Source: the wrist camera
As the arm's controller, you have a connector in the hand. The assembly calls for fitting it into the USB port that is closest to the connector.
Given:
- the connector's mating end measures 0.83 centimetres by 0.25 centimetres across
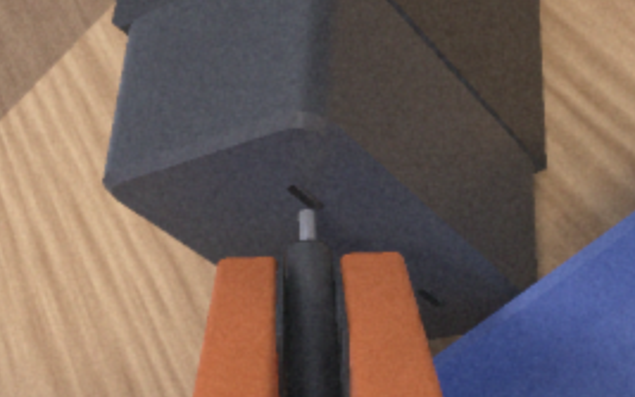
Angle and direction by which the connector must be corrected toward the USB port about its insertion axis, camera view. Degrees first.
31.7° counterclockwise
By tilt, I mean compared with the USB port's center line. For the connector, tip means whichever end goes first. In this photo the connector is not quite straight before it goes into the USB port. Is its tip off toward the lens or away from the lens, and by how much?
Away from the lens, 7.1°
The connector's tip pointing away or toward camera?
away
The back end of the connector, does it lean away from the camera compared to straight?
No
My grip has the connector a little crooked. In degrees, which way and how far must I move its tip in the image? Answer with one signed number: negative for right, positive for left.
-5.3°
